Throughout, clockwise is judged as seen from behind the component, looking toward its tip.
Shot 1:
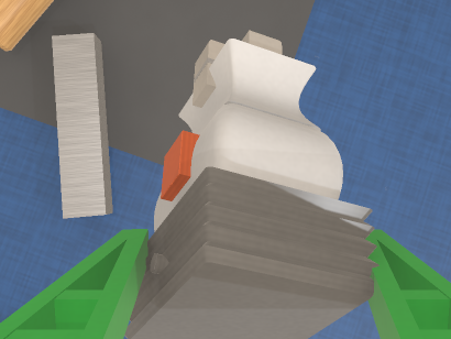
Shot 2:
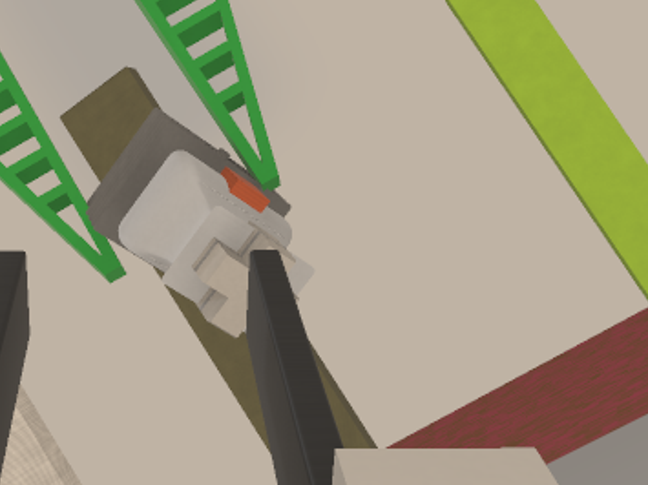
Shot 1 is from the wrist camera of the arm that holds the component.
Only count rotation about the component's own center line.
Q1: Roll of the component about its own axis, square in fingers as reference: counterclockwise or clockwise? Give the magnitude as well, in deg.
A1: 26° clockwise
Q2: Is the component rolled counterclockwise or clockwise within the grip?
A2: clockwise
